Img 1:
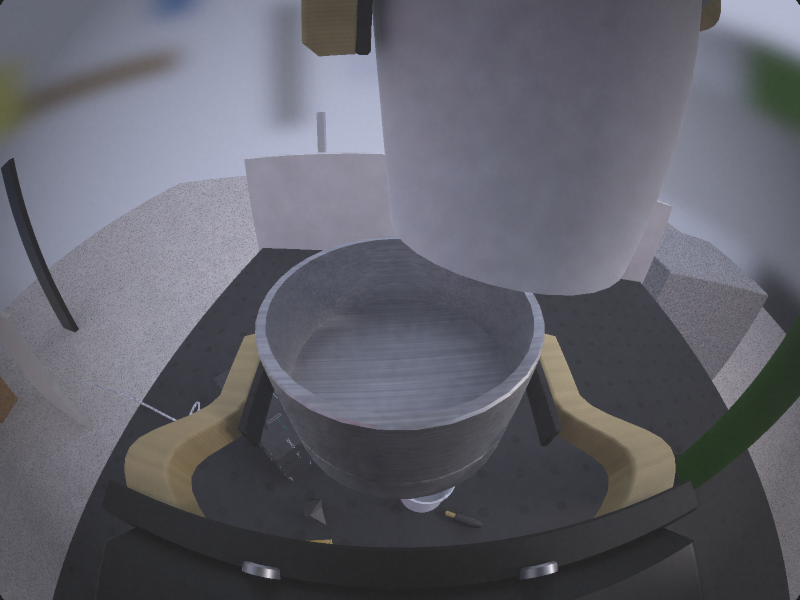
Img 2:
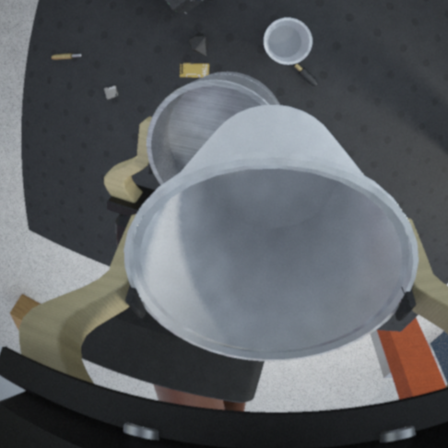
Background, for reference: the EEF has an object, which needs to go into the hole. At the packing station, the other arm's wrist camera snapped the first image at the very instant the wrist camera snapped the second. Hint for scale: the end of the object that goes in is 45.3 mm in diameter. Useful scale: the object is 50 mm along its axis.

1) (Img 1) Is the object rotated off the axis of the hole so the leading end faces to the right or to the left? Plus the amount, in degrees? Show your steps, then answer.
Leading end at (512, 221)
30 mm back along its center line: (533, 58)
If it were straight, that would be at (529, 59)
The difference has a component of 2.4 px to the right
At about 6.08 px/mm, that's 2.4 / 6.08 = 0.4 mm
Its tail end leans asin(0.4 / 30) = 1° that way, so its leading end points to the left
=> 1° left
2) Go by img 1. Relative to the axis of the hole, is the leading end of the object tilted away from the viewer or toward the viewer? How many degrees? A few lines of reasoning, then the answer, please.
If it were straight, the object would be seen about 70° from end-on
It's seen about 68° from end-on
Its tail end leans 70 - 68 = 2° toward the viewer, so its leading end points away from the viewer
=> 2° away
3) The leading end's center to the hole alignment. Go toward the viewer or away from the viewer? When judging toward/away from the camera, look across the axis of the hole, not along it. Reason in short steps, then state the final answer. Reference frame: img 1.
Img 1: leading end at (512, 221), hole at (399, 297)
Img 2: leading end at (272, 173), hole at (214, 154)
Let g be the gap along the axis, d the offset away from img 1's camera, and s the offset to the right in img 1
s ≈ 19.6 mm
In img 1 it looks 14.0 mm out along the axis: 0.81 g + 0.58 d - 0.12 s = 14.0
In img 2 it looks -3.2 mm out along the axis: 0.41 g - 0.91 d - 0.02 s = -3.2
Solving: g = 13.6 mm, d = 9.2 mm
=> toward
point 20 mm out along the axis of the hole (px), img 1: (398, 193)
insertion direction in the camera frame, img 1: [0.00, 0.80, 0.60]
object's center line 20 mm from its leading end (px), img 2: (271, 207)
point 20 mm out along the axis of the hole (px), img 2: (202, 177)
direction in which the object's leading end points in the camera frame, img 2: [0.00, -0.48, 0.88]
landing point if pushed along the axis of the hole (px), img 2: (272, 157)
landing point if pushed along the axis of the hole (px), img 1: (500, 282)
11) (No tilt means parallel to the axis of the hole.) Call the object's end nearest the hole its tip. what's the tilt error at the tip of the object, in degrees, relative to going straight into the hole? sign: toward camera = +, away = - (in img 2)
+2°
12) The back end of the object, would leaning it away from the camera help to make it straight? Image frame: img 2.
No
